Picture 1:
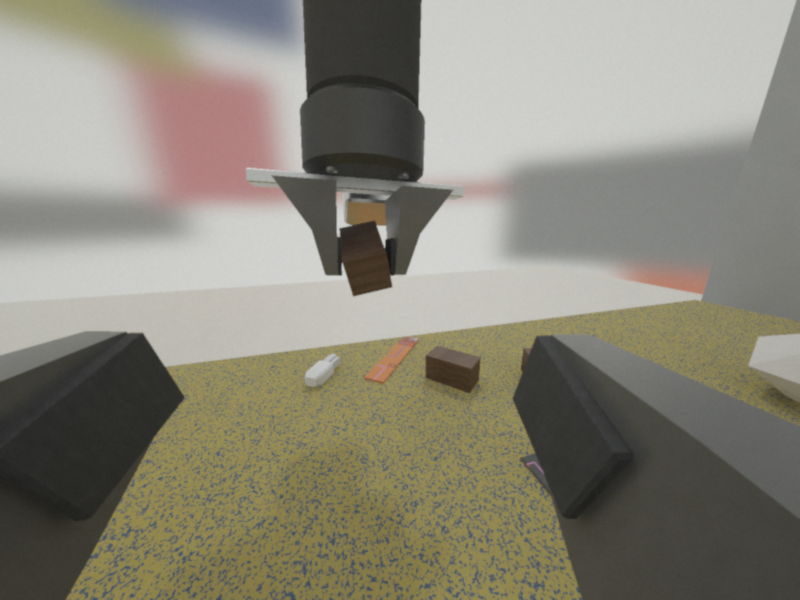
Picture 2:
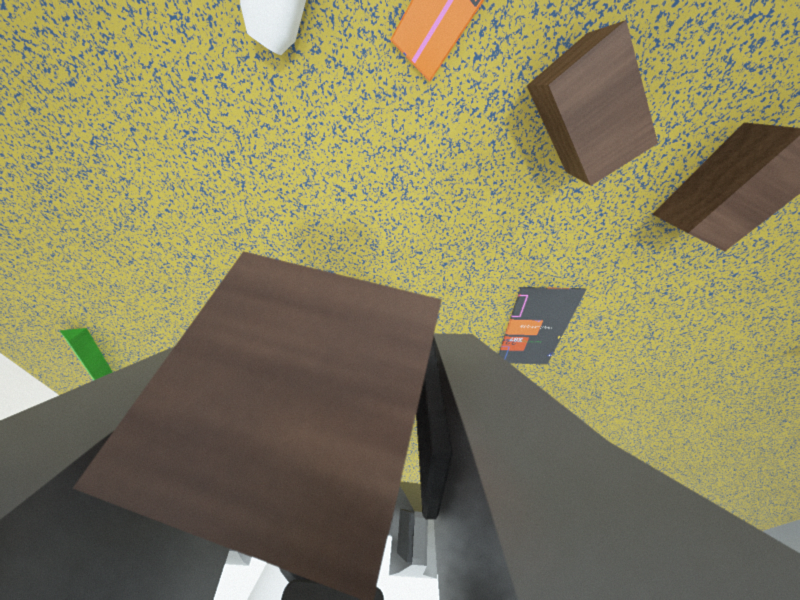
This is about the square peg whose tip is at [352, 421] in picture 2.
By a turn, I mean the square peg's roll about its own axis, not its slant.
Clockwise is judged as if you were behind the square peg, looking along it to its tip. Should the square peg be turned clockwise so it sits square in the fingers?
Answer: No

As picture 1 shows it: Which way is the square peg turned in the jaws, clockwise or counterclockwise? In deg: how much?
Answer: Counterclockwise, 15°

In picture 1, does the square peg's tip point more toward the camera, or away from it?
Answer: Toward

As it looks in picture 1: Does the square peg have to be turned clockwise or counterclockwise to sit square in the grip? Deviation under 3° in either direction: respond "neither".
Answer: Clockwise
